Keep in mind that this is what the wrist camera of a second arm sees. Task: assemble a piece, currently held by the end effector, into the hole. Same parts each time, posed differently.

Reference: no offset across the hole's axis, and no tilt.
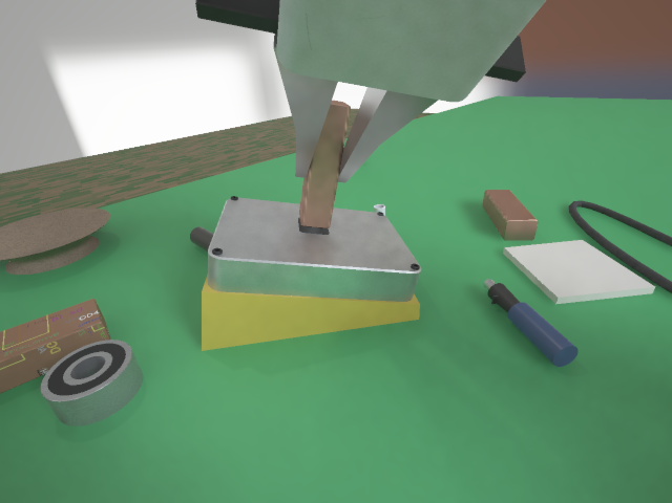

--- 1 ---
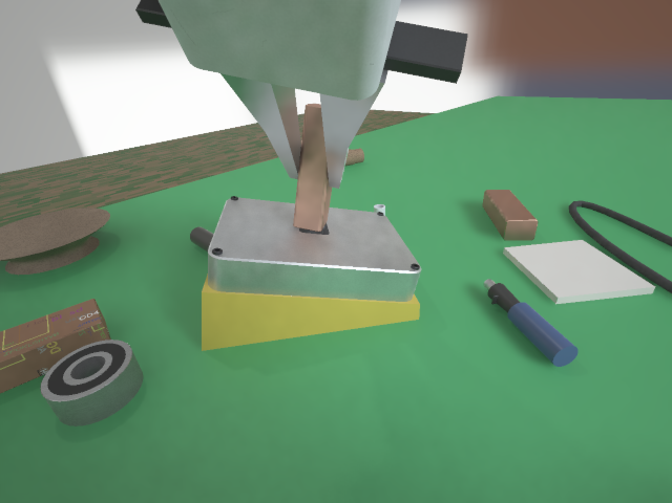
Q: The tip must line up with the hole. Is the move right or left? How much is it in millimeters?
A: Right, 2 mm
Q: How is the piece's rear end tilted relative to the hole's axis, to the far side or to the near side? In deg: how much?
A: Far side, 2 deg
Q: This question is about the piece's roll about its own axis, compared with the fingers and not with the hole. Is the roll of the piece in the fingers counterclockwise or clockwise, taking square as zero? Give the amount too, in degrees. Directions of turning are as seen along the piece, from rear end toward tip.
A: 0 deg
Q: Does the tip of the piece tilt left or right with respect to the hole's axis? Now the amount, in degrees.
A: Right, 1 deg
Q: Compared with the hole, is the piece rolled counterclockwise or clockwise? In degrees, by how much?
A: Clockwise, 18 deg
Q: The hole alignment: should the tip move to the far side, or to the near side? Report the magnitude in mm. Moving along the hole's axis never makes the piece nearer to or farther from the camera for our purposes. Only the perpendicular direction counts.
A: Near side, 2 mm
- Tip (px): (310, 223)
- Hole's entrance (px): (313, 225)
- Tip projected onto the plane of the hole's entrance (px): (310, 224)
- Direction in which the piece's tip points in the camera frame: [-0.14, 0.89, 0.42]

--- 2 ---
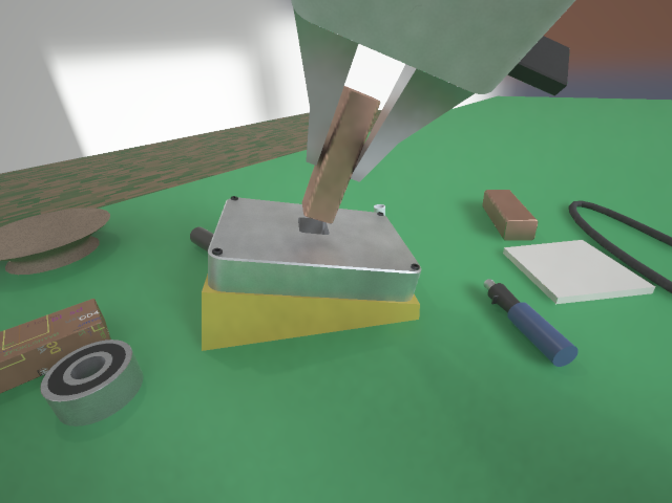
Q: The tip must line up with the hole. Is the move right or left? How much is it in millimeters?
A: Left, 1 mm
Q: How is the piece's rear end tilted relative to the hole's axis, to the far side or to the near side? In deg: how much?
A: Far side, 1 deg
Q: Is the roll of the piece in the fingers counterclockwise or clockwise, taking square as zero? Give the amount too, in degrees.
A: Counterclockwise, 10 deg
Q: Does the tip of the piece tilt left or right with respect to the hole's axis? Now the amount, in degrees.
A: Left, 11 deg
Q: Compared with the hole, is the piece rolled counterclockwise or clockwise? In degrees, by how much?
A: 0 deg
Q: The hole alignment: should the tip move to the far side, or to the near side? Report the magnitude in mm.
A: Far side, 9 mm
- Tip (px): (316, 212)
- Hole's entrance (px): (313, 225)
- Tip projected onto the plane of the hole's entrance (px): (313, 231)
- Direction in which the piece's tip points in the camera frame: [-0.35, 0.84, 0.42]

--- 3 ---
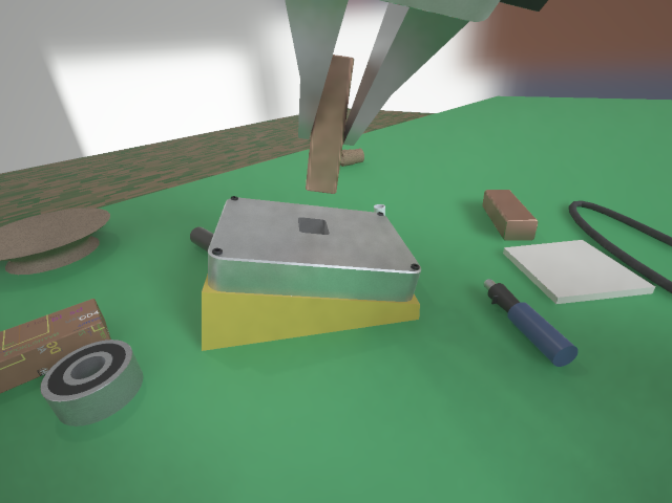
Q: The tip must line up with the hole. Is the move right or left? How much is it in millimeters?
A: Left, 2 mm
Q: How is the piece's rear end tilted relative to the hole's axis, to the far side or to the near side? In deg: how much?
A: Far side, 1 deg
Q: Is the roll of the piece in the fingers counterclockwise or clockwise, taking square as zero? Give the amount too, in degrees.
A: Clockwise, 8 deg
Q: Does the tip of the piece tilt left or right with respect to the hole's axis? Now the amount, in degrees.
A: Right, 2 deg
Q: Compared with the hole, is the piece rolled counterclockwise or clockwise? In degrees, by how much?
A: Clockwise, 8 deg
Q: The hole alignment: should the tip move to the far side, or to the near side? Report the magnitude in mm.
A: Near side, 1 mm
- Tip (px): (321, 187)
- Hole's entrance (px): (313, 225)
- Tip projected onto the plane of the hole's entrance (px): (315, 225)
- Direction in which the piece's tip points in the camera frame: [-0.13, 0.89, 0.43]

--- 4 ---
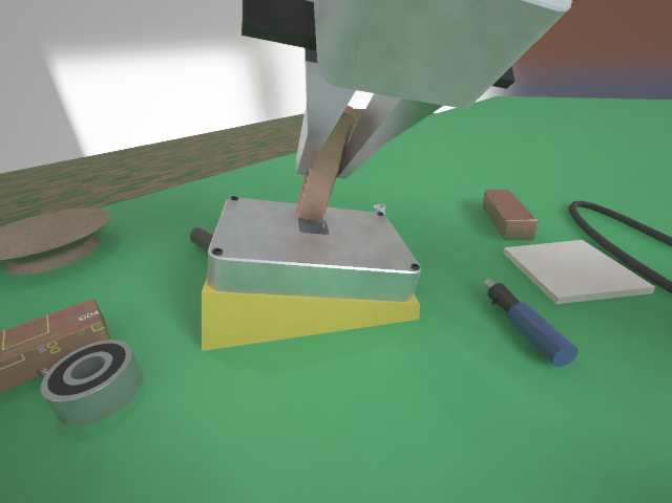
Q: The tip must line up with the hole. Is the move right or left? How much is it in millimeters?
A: Right, 4 mm
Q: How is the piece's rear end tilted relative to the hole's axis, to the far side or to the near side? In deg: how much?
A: Near side, 4 deg
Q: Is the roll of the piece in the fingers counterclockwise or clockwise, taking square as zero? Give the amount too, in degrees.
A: Clockwise, 12 deg
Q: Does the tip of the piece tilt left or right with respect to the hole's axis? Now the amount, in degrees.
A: Left, 7 deg
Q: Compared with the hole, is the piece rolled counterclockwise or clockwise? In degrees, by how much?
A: Clockwise, 4 deg
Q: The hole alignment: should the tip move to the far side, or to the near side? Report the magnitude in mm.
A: Near side, 19 mm
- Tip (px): (309, 212)
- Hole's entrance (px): (313, 225)
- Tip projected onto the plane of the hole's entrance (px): (309, 215)
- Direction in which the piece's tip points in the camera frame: [-0.29, 0.82, 0.50]

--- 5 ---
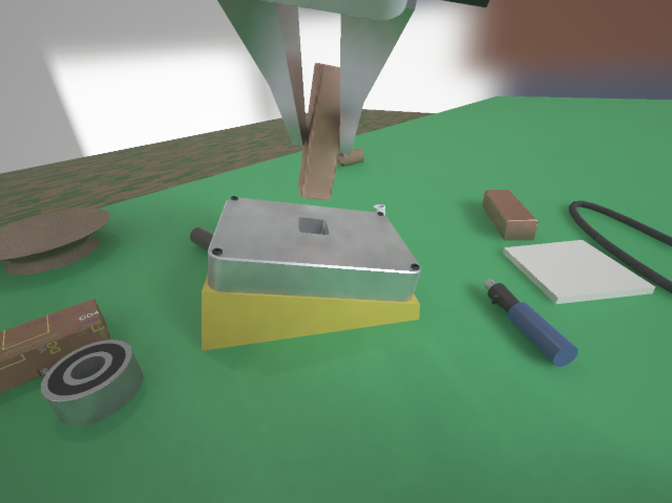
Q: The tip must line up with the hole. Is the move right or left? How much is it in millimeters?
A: Right, 3 mm
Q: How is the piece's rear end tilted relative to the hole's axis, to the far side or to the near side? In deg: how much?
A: 0 deg
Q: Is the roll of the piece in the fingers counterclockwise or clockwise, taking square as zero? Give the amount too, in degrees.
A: Counterclockwise, 18 deg
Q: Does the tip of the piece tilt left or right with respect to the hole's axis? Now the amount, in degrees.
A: Left, 1 deg
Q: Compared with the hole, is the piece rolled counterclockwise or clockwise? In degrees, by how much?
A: Counterclockwise, 2 deg
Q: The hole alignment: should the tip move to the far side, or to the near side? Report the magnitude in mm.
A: Near side, 2 mm
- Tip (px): (313, 192)
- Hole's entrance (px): (313, 225)
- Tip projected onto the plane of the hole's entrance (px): (309, 223)
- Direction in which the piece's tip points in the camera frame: [-0.18, 0.88, 0.45]
